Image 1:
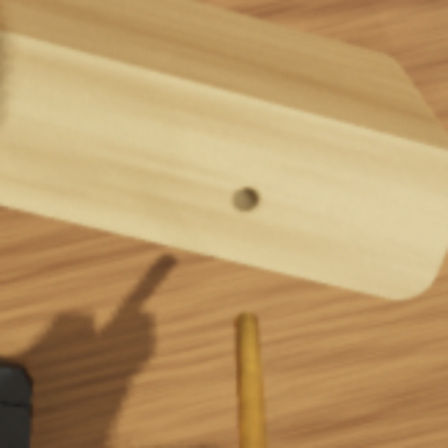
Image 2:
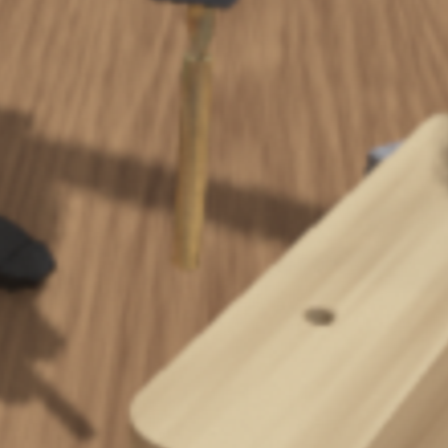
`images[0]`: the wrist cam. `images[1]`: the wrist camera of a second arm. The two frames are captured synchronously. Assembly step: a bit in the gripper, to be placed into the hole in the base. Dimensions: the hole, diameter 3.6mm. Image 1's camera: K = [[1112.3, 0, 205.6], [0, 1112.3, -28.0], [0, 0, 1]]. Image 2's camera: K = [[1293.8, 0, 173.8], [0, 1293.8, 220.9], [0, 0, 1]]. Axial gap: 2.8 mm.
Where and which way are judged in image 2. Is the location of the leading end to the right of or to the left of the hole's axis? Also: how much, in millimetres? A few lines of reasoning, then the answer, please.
Leading end at (185, 265), hole at (319, 314)
Gap along the axis ≈ 2.8 mm
Pushed straight in, it lands at (184, 284)
Its miss has a component of 137.9 px to the left
Scale that way ≈ 8.6 px/mm
Offset = 137.9 / 8.6 = 16.0 mm
So: Left, 16.0 mm
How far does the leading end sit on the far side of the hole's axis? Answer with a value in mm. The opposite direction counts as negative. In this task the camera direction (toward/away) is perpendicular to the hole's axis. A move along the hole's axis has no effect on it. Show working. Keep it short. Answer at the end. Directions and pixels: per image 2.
Image 2: leading end at (185, 265), hole at (319, 314)
Image 1: leading end at (246, 320), hole at (246, 201)
Let g be the gap along the axis, d the offset away from image 2's camera, and s the offset to the right in image 2
s ≈ -16.0 mm
In image 2 it looks 3.1 mm out along the axis: 0.8 g + 0.6 d + 0.04 s = 3.1
In image 1 it looks -4.0 mm across the axis (right is positive): -1.0 d + 0.1 s = -4.0
Solving: g = 2.9 mm, d = 2.4 mm
So: 2.4
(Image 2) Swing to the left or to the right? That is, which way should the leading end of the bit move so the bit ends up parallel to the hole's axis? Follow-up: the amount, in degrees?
Left, 2 deg
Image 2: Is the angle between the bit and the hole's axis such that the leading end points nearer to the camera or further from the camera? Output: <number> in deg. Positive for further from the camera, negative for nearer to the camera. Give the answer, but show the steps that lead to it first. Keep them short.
If it were straight, the bit would be seen about 54° from end-on
It's seen about 60° from end-on
Its rear end leans 60 - 54 = 6° further from the camera, so its leading end points nearer to the camera
So: -6
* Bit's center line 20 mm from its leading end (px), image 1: (252, 428)
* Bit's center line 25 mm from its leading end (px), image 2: (197, 64)
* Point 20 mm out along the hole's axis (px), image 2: (343, 166)
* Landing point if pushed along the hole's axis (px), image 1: (243, 308)
